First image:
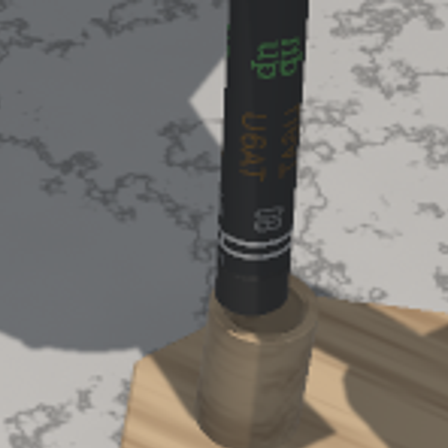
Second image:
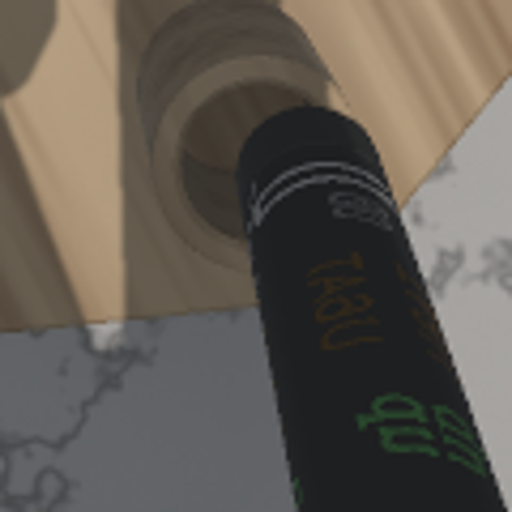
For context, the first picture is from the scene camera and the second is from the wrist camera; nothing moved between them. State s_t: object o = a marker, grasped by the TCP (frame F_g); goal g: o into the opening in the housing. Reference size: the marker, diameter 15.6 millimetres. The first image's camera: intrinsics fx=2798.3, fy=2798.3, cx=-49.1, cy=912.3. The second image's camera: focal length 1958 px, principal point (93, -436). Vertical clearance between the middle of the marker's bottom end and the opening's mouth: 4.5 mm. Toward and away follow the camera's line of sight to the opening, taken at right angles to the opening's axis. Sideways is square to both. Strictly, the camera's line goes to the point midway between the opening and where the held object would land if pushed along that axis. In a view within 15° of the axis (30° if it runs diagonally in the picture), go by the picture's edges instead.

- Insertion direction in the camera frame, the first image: [-0.03, 0.57, 0.82]
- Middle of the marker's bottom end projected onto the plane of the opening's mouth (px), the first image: (248, 313)
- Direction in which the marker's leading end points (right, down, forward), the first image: [0.03, 0.67, 0.74]
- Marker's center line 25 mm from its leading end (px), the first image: (257, 195)
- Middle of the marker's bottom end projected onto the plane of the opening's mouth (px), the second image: (301, 159)
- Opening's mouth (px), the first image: (264, 304)
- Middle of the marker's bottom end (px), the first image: (251, 297)
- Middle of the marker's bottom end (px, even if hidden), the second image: (307, 171)
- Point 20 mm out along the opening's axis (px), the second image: (283, 224)

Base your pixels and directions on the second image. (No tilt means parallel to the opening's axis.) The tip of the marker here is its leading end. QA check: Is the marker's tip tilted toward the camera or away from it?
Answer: The tip is tilted 7.2° toward the camera.

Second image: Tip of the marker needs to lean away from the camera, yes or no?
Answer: Yes
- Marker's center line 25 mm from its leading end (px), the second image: (338, 287)
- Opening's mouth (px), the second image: (260, 165)
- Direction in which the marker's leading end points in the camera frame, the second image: [-0.01, -0.13, 0.99]

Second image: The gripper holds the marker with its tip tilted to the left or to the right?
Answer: The tip is tilted to the right.

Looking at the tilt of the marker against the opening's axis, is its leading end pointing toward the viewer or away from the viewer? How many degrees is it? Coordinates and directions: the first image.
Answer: 7.0° toward
